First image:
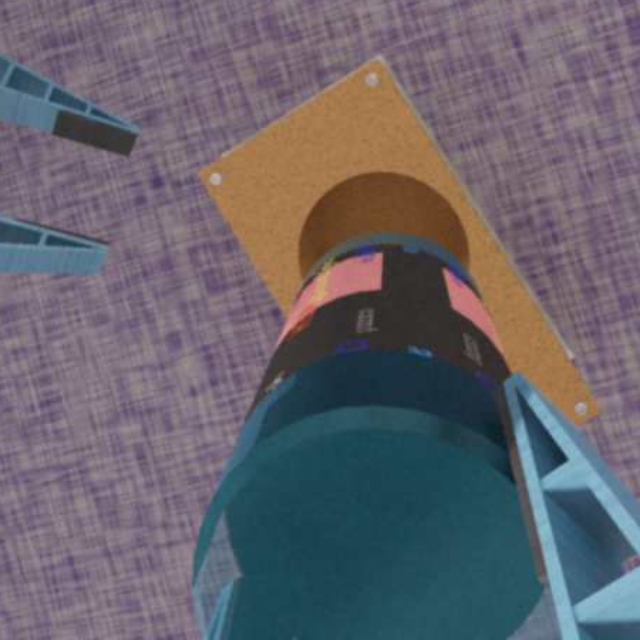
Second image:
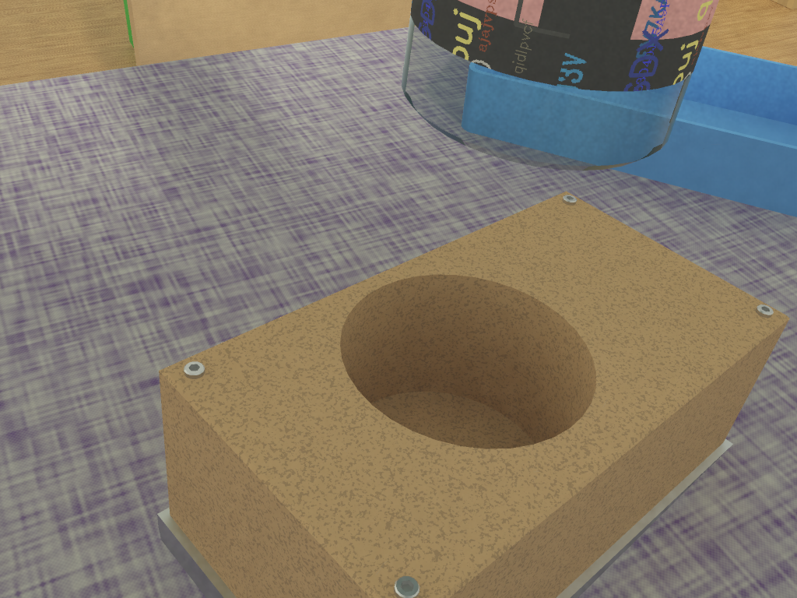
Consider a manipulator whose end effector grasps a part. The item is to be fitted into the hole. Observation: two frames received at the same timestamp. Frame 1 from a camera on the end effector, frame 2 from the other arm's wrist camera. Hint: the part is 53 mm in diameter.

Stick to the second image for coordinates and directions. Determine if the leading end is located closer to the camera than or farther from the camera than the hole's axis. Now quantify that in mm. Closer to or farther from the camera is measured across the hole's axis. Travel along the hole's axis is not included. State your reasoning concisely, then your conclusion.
The second image: leading end at (533, 108), hole at (468, 350)
The first image: leading end at (389, 325), hole at (382, 256)
Let g be the gap along the axis, d the offset away from the second image's camera, and s the offset to the right in the second image
s ≈ 1.5 mm
In the second image it looks 49.4 mm out along the axis: 0.77 g + 0.64 d = 49.4
In the first image it looks 2.8 mm across the axis (right is positive): 0.94 d - 0.35 s = 2.8
Solving: g = 61.2 mm, d = 3.5 mm
=> 3.5 mm farther

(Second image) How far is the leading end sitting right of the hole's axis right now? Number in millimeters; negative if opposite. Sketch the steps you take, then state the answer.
Leading end at (533, 108), hole at (468, 350)
Gap along the axis ≈ 61.4 mm
Pushed straight in, it lands at (476, 343)
Its miss has a component of 6.2 px right
Scale that way ≈ 4.16 px/mm
Offset = 6.2 / 4.16 = 1.5 mm
=> 1.5

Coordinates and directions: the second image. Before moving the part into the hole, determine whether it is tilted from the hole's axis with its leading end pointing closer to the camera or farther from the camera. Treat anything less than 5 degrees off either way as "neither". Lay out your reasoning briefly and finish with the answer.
If it were straight, the part would be seen about 67° from end-on
It's seen about 67° from end-on
Its back end leans 67 - 67 = 0°
=> neither
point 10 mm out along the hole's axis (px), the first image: (382, 264)
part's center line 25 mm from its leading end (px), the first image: (388, 362)
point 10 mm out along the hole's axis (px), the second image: (476, 318)
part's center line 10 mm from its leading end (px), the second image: (544, 59)
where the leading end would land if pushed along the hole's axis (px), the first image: (390, 264)
